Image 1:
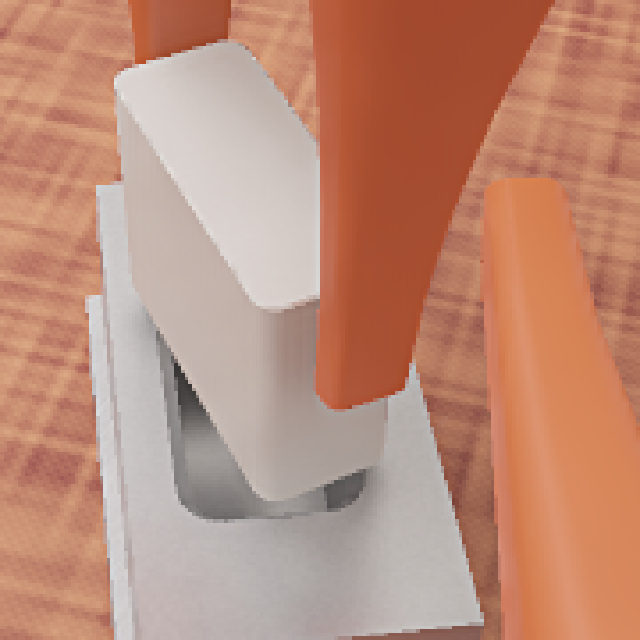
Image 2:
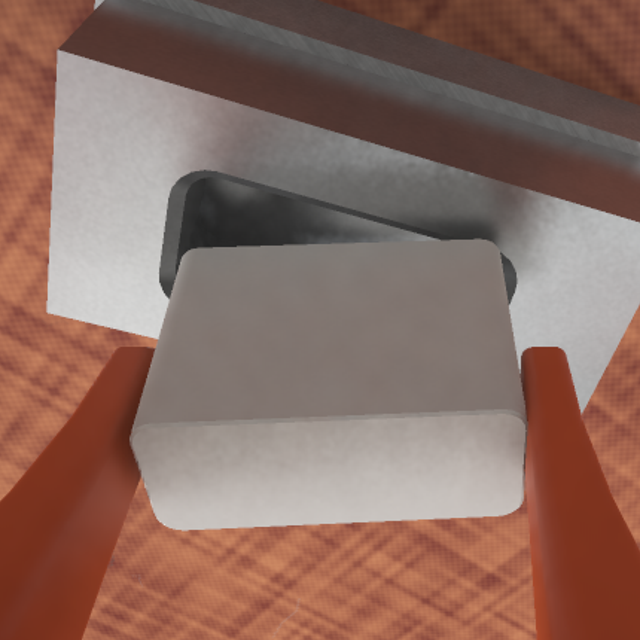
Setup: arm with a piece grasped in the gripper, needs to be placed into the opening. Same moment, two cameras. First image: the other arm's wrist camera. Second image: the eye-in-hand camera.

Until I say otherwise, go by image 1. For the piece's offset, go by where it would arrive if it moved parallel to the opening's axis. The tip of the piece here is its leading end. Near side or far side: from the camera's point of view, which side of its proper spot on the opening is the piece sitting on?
Near side
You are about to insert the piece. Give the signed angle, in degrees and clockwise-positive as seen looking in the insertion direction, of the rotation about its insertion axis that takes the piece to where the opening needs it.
+18°
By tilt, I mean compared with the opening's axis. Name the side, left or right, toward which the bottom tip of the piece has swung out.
right
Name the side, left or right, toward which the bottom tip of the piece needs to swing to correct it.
left
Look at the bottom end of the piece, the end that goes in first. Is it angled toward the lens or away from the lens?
away
